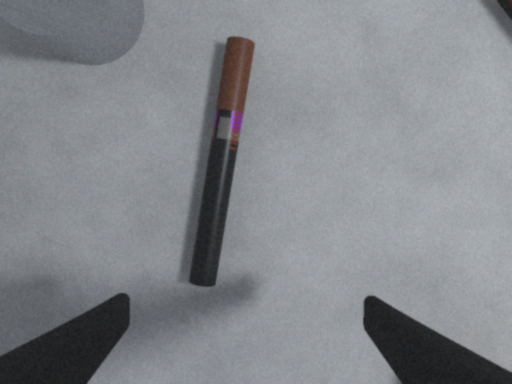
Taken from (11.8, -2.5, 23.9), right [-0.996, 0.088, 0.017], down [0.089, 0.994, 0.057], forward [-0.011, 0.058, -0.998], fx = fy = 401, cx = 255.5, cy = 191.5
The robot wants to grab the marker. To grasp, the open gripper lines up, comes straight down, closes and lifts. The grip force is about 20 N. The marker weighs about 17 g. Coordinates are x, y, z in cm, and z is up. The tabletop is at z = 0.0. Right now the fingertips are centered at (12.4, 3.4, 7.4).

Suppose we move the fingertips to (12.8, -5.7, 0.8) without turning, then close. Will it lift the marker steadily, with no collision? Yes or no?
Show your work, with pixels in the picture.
Open fingertips: (141, 113) and (312, 116)
Their height above the table: 0.8 cm
Way in: clear.
The fingers overlap it by 0.9 cm from their tips.
Width at the pads: 1.7 cm
Once gripped, the pads press on it head-on.
Weight: about 17 g
Center of mass: (221, 163), 2.8 cm horizontally from the middle of where it's gripped
The pads can hold that.
Answer: Yes
